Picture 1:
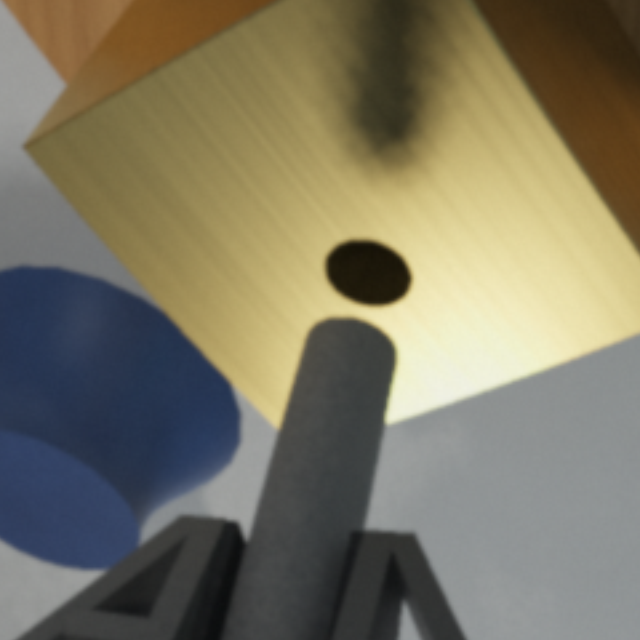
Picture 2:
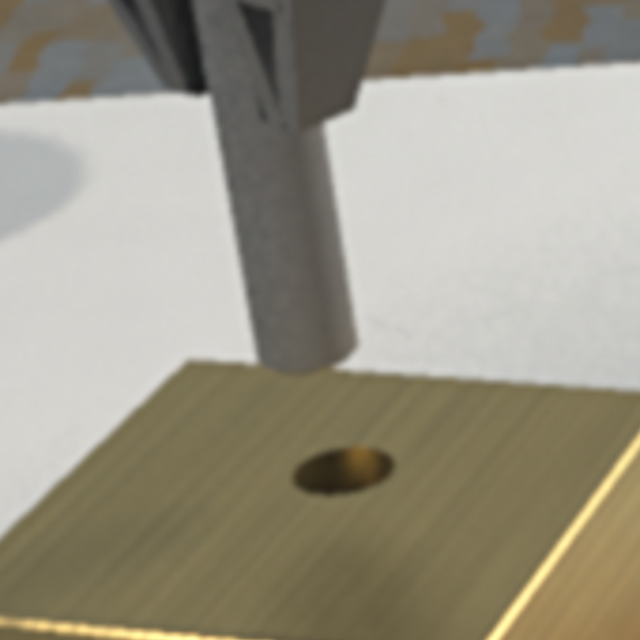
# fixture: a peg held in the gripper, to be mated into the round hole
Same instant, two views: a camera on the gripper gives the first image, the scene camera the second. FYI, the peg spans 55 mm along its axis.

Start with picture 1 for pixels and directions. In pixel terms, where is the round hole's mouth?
x=368, y=273
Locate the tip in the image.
x=352, y=346
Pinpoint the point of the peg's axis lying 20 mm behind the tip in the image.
x=316, y=495
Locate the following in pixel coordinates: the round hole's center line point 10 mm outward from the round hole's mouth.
x=351, y=333
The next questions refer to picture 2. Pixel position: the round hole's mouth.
x=343, y=471
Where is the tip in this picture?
x=308, y=355
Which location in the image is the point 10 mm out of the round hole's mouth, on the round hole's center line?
x=327, y=381
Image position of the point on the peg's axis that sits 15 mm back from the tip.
x=284, y=212
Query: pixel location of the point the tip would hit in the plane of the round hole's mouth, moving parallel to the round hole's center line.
x=329, y=472
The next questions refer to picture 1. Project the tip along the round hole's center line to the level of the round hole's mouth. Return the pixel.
x=374, y=266
